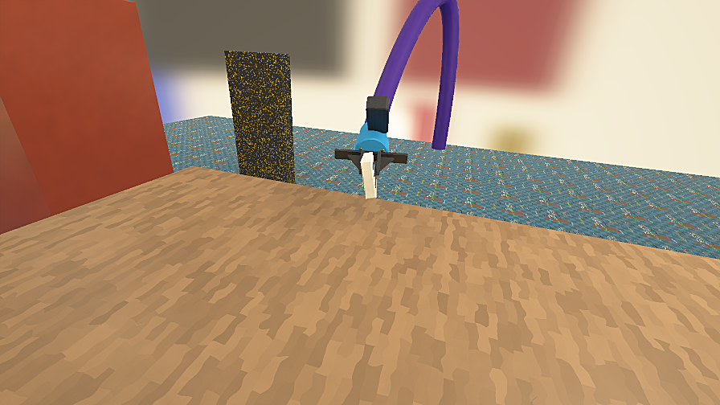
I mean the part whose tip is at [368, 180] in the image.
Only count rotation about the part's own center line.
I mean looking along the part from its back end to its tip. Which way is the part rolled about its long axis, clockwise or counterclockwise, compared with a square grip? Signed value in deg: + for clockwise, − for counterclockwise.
+12
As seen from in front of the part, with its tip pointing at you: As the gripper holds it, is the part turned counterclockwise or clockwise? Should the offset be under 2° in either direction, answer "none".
counterclockwise
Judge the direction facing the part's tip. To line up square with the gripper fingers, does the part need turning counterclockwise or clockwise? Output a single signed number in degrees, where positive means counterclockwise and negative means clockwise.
-12
